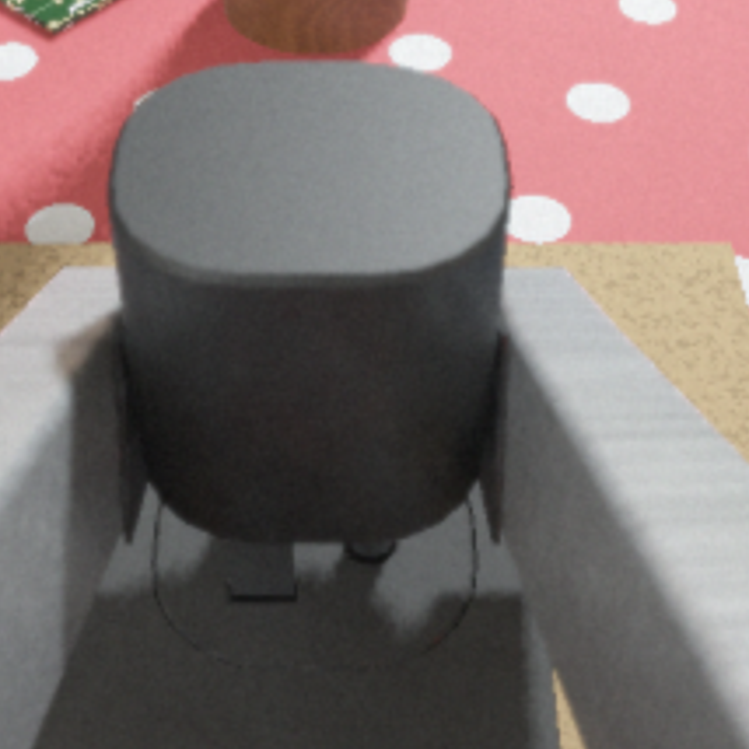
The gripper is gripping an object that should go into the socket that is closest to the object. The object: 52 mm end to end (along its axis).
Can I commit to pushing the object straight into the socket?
Yes. It's lined up and straight, so push it straight in.
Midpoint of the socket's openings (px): (314, 541)
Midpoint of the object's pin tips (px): (314, 540)
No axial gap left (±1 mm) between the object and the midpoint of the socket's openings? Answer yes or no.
Yes
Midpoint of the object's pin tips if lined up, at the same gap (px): (314, 540)
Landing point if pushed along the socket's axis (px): (314, 541)
